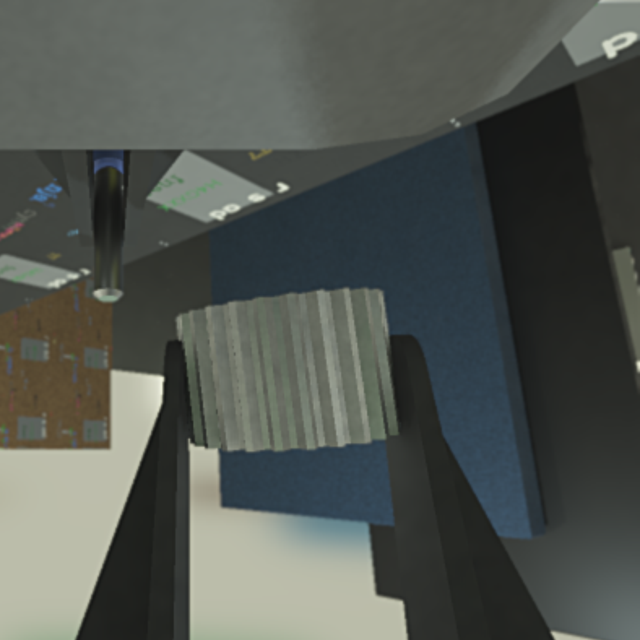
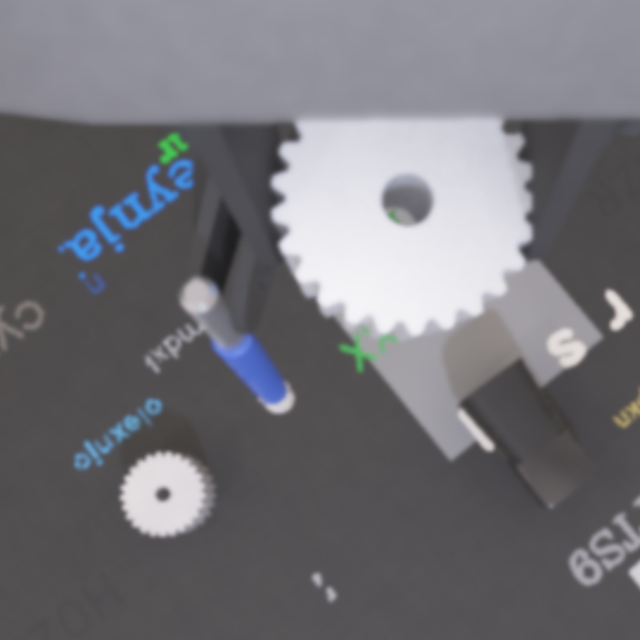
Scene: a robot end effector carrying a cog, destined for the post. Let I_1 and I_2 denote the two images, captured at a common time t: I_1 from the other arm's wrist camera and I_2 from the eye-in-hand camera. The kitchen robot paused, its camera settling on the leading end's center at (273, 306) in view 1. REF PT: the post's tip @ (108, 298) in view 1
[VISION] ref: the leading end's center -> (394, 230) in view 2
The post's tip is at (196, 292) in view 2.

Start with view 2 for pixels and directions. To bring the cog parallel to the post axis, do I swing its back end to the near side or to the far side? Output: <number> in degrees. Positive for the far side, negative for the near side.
12
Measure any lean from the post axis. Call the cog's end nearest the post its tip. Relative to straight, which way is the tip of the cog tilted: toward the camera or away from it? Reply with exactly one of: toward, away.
away
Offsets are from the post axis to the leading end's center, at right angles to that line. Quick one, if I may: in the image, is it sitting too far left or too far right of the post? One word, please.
right
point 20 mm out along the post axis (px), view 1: (108, 413)
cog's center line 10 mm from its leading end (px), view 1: (282, 373)
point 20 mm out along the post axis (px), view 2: (156, 240)
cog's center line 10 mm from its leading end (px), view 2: (400, 215)
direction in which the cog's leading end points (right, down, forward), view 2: [-0.09, -0.02, 1.00]
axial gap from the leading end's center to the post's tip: 5.7 mm
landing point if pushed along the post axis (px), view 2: (393, 245)
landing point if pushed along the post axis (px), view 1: (270, 271)
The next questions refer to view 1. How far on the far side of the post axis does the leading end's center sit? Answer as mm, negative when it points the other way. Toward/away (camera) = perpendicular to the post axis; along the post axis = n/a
-9.1
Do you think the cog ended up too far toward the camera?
Yes
